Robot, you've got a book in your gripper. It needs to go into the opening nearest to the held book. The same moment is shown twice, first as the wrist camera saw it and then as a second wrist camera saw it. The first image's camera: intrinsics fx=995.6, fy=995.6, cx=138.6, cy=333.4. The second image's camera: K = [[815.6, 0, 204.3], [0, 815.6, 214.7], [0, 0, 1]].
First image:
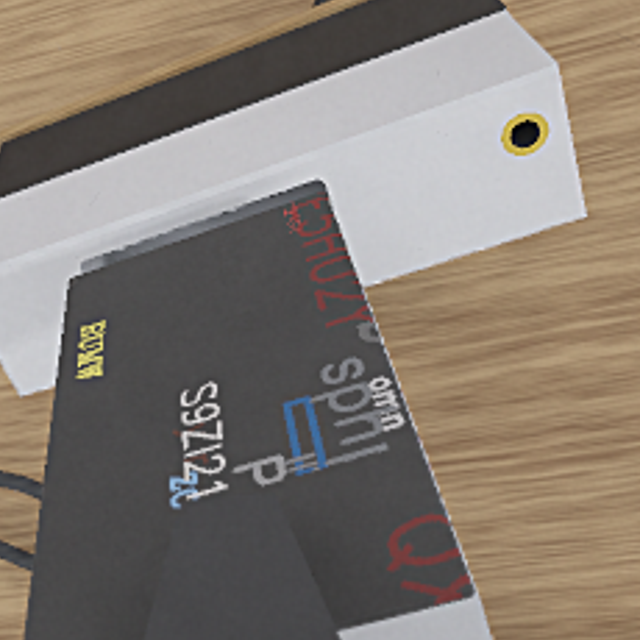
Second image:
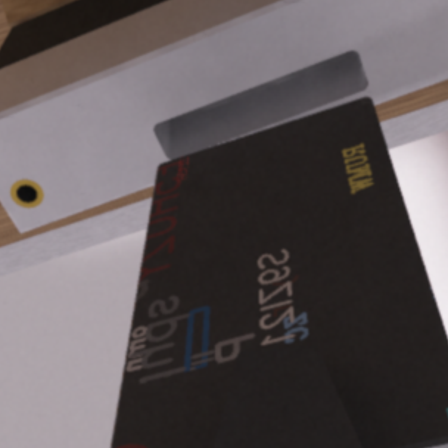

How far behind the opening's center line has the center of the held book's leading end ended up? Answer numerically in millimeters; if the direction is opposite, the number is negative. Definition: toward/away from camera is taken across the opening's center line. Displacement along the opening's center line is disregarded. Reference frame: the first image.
-5.3

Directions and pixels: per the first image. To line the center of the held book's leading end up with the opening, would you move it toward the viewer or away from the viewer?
away

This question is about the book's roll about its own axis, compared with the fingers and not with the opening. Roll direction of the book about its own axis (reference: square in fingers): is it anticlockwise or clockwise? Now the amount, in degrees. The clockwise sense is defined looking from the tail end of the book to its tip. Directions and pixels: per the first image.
15 deg anticlockwise

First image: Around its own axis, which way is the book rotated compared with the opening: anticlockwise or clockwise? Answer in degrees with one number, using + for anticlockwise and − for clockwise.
-1

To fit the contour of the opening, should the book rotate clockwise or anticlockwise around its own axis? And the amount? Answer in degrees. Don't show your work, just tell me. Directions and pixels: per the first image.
1 deg anticlockwise
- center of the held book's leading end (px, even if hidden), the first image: (201, 256)
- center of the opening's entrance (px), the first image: (205, 243)
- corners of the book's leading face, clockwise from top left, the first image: (68, 280), (325, 191), (338, 233), (86, 317)
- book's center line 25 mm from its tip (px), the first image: (207, 311)
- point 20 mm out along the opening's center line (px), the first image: (207, 283)
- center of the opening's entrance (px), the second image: (259, 107)
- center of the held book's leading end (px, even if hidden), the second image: (267, 148)
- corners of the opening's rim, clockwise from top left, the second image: (150, 125), (357, 47), (370, 88), (168, 162)
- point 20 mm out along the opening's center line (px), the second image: (263, 137)
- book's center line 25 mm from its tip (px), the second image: (269, 194)
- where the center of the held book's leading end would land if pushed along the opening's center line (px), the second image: (263, 123)
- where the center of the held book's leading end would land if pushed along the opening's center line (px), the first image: (200, 225)

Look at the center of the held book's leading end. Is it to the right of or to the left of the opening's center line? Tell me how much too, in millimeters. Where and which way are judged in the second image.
0.7 mm right

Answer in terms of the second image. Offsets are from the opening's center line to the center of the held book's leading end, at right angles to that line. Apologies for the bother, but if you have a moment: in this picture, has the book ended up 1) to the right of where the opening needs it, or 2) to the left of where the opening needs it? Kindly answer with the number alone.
1
